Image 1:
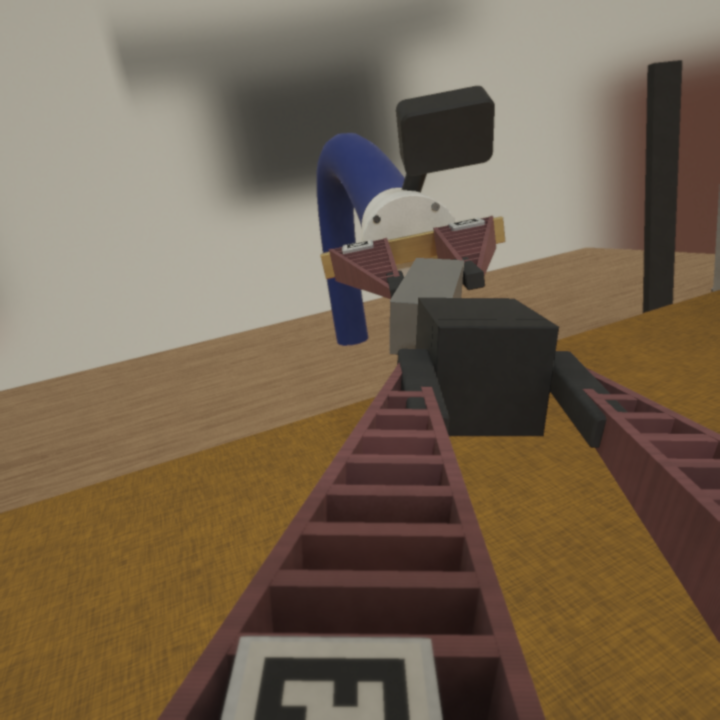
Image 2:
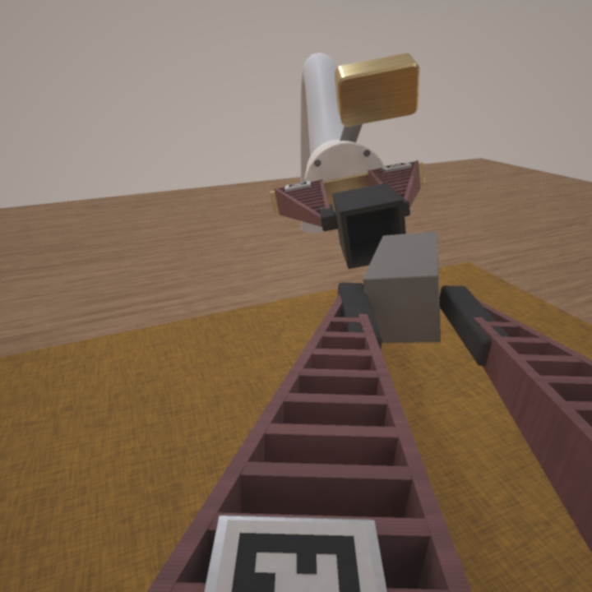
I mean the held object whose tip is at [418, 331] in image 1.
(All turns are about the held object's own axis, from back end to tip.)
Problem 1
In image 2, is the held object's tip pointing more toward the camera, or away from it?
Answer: away
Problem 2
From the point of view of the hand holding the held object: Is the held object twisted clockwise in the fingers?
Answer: no
